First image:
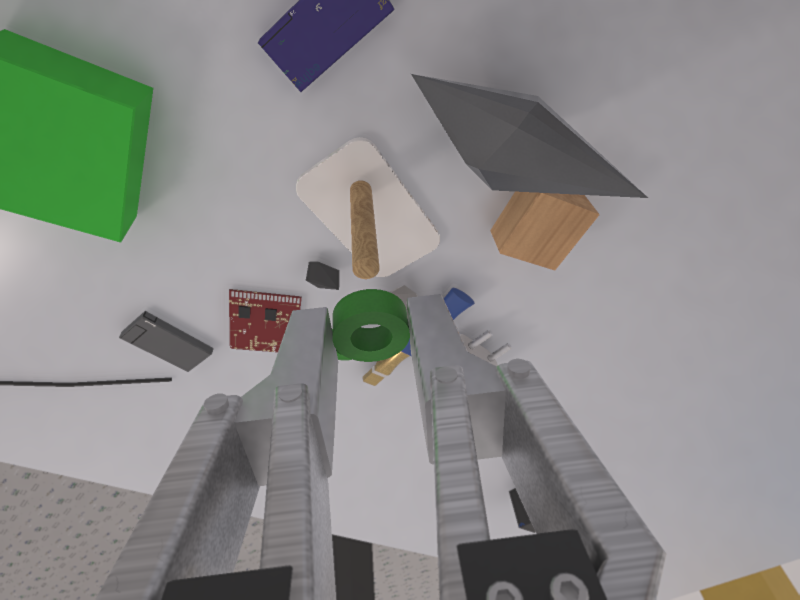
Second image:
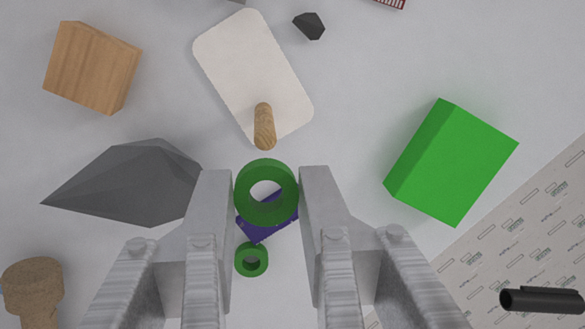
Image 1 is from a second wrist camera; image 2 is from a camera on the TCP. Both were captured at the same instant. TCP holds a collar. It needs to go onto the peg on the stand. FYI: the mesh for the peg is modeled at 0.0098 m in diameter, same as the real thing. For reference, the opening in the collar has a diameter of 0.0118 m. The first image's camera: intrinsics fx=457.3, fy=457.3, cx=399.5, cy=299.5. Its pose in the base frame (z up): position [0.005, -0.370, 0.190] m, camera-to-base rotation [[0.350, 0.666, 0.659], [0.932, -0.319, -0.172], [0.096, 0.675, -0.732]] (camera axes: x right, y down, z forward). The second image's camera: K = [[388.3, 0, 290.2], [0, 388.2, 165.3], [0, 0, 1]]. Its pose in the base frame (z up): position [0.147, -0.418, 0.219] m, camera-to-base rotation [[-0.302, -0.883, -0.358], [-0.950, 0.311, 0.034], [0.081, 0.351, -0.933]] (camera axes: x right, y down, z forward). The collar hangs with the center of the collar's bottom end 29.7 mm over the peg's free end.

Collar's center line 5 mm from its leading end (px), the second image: [266, 192]
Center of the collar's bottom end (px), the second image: [265, 187]

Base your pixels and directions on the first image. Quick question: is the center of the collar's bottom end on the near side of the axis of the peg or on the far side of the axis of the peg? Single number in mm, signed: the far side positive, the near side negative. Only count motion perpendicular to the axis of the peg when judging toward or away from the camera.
-7.9

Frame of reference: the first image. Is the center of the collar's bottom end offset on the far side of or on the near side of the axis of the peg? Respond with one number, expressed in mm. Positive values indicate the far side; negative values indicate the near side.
-7.9
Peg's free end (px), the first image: [366, 272]
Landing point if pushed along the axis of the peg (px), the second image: [264, 159]
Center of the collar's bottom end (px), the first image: [369, 314]
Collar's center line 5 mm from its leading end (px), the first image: [370, 327]
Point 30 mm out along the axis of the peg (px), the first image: [370, 334]
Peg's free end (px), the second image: [265, 141]
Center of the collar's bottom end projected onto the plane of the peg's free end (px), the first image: [365, 254]
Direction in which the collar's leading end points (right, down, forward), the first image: [-0.10, -0.71, 0.70]

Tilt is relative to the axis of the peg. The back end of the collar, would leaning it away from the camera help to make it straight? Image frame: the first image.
No

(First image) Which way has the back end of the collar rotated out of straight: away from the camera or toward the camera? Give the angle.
Away from the camera, 3°

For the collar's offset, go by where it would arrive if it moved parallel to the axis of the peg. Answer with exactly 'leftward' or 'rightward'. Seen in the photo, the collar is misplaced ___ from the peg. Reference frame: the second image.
leftward

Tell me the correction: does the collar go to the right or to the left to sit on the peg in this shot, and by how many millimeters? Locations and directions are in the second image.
To the right, 0.9 millimeters

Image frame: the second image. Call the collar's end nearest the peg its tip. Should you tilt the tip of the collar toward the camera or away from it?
toward
